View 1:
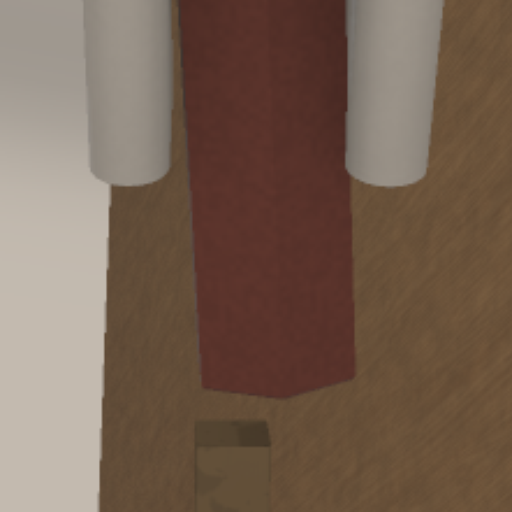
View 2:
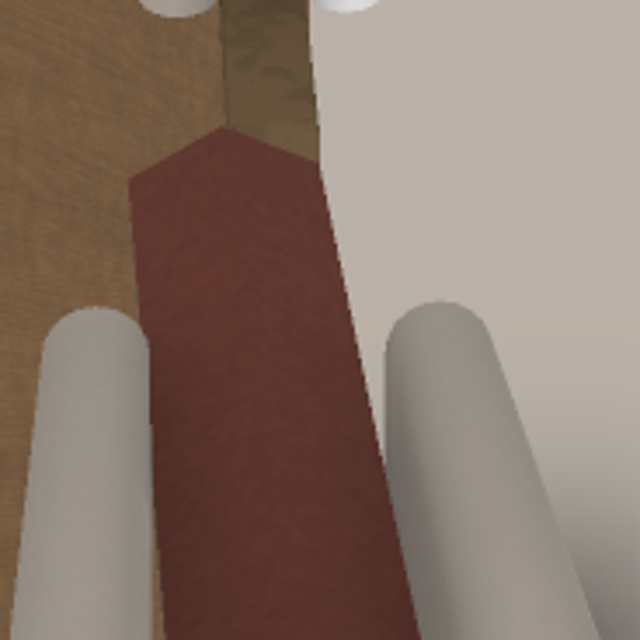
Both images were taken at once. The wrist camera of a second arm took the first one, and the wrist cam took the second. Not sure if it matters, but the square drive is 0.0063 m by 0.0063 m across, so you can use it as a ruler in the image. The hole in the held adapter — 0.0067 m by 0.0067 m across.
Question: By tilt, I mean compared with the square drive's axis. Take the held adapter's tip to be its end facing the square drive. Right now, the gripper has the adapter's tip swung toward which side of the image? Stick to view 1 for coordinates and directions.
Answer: Right
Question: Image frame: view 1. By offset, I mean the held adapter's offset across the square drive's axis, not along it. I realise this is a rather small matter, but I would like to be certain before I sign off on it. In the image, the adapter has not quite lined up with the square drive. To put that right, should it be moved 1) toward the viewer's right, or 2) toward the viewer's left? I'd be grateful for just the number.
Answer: 2
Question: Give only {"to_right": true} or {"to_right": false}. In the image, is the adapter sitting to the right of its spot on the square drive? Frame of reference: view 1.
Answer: {"to_right": true}
